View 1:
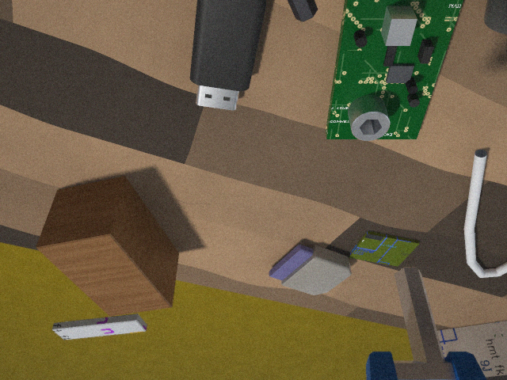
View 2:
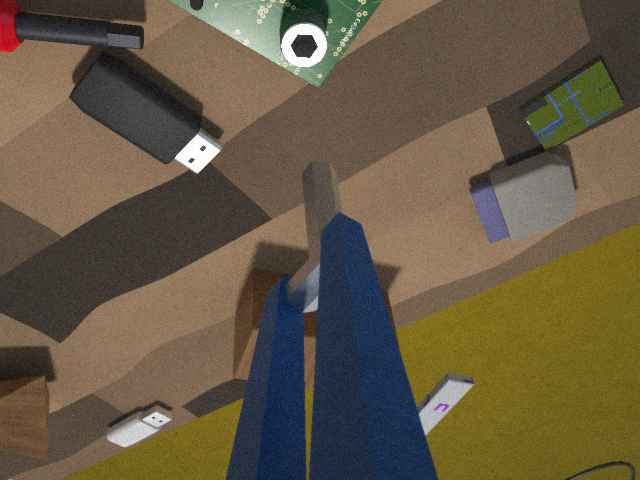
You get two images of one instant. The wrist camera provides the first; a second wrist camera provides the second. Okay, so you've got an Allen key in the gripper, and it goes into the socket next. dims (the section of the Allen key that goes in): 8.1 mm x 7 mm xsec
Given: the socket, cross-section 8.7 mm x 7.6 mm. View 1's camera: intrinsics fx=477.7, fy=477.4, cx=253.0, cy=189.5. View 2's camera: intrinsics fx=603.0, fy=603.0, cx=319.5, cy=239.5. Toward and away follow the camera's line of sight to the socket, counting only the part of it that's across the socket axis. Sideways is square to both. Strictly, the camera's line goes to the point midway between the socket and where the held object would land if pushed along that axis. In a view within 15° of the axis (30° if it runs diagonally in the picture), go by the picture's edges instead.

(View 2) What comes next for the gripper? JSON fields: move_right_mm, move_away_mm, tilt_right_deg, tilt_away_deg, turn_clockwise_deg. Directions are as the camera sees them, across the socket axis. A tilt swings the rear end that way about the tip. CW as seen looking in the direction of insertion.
{"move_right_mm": 0.2, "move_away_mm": 0.1, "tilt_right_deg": 0, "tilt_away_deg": 0, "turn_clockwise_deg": 0}
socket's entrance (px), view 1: (370, 127)
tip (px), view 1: (407, 272)
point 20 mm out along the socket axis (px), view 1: (379, 163)
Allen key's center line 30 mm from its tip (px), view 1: (432, 374)
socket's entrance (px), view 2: (304, 46)
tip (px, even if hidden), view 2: (319, 172)
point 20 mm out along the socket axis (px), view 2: (308, 77)
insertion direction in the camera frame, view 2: [-0.07, -0.68, 0.73]
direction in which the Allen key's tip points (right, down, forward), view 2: [-0.07, -0.68, 0.73]
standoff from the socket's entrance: 65.9 mm
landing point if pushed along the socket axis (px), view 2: (303, 45)
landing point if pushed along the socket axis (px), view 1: (370, 126)
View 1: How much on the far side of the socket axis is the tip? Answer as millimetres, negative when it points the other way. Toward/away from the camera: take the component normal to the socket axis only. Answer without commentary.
-0.2
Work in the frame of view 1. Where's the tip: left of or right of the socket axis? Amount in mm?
0.0 mm
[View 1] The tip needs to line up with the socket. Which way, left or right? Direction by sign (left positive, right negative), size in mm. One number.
0.0
